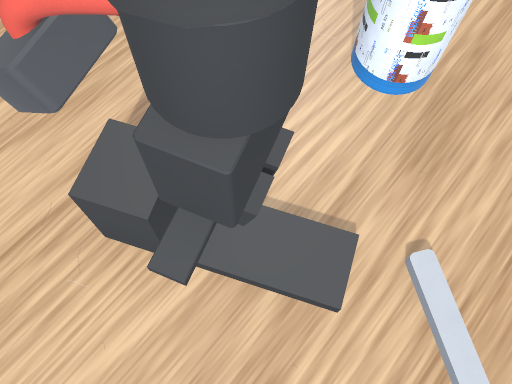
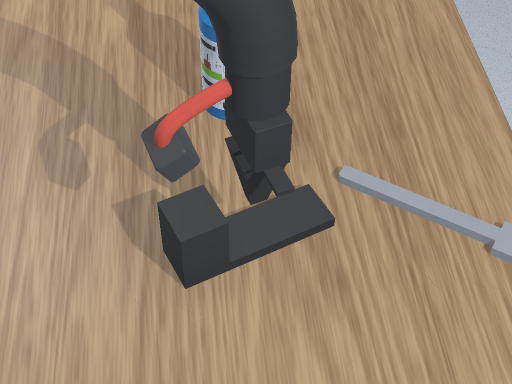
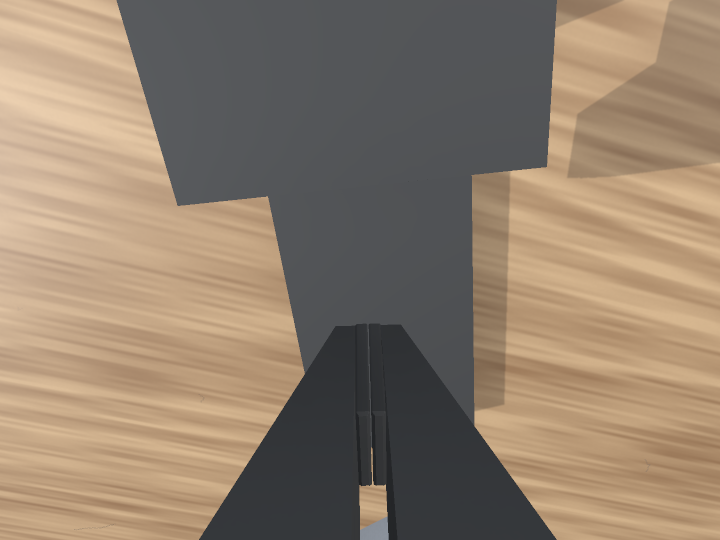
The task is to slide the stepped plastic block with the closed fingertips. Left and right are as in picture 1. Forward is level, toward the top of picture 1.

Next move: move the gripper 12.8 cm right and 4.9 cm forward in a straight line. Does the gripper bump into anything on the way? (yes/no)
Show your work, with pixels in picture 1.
Path of the gripper's tip: [234, 212] to [449, 136]
Height above the table: 5.8 cm to 5.8 cm
Nothing is in the way.
Answer: no
